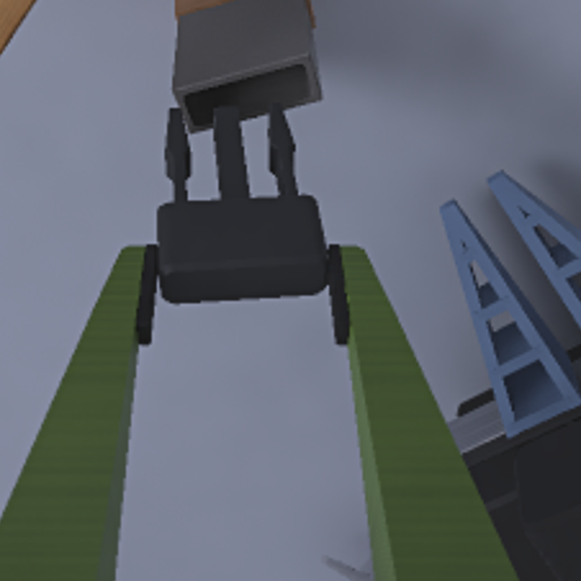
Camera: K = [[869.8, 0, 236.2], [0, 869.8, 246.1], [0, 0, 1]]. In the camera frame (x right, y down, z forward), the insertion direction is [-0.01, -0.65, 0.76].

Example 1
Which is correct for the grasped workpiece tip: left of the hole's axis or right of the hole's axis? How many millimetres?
Left, 4.7 mm
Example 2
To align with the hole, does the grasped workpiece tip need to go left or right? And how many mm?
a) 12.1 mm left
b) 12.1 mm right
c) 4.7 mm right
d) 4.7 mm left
c
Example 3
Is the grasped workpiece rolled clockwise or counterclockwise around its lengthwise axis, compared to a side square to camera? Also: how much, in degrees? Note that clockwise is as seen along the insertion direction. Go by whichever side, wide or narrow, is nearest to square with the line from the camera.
Clockwise, 5°
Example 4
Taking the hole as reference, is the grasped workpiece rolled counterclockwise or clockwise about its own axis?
Clockwise
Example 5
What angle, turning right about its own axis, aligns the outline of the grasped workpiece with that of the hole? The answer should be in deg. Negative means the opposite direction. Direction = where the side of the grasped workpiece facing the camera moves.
-17
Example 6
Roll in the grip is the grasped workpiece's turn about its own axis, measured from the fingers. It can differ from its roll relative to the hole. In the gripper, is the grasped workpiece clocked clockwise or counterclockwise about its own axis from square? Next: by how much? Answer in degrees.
0°
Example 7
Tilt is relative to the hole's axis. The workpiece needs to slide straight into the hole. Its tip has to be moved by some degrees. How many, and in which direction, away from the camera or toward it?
7 degrees, away from the camera.
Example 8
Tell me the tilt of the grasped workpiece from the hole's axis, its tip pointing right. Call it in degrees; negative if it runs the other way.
-5
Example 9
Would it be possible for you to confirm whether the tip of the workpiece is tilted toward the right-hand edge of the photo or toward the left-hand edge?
It is tilted toward the left-hand edge.
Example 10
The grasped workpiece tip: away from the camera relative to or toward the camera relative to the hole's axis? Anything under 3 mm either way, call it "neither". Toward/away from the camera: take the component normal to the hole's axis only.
Away
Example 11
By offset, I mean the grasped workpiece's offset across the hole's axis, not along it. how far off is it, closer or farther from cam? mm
farther, 4.2 mm
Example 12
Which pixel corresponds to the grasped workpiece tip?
[225, 120]
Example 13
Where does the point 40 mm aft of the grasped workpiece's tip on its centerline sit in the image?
[242, 265]
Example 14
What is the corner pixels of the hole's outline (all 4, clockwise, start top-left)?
[181, 95], [304, 62], [314, 96], [194, 127]
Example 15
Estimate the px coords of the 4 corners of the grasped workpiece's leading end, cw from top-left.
[168, 108], [281, 102], [279, 132], [170, 137]
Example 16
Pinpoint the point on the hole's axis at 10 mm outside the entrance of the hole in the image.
[248, 122]
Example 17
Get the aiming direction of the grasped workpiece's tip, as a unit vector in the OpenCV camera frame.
[-0.09, -0.74, 0.67]
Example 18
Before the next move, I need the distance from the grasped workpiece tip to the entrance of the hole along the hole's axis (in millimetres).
2.6 mm
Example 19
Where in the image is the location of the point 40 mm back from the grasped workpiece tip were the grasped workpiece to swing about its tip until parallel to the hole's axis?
[224, 245]
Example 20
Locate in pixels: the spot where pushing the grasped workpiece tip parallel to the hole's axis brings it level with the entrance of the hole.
[225, 113]
